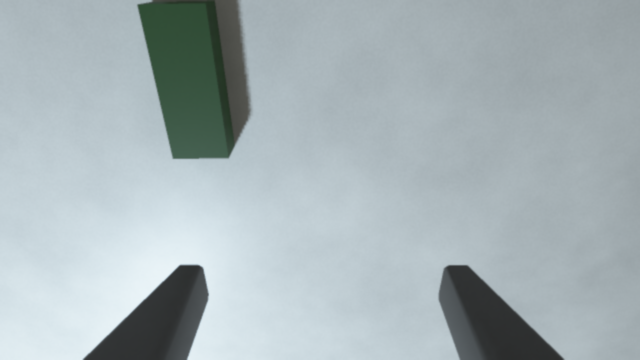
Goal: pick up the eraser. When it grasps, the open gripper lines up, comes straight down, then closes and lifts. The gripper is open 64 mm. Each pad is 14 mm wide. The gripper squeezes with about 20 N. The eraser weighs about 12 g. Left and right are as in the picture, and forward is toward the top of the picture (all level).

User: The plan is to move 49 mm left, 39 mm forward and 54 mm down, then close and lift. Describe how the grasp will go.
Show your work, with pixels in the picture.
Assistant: Open fingertips: (93, 86) and (275, 85)
Their height above the table: 17 mm
Way in: clear.
Between the pads: nothing. They close 5 mm short of it.
Answer: The fingers miss it, and close on air.

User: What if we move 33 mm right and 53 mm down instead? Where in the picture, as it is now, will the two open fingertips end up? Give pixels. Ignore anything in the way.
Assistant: (325, 183) and (487, 183)
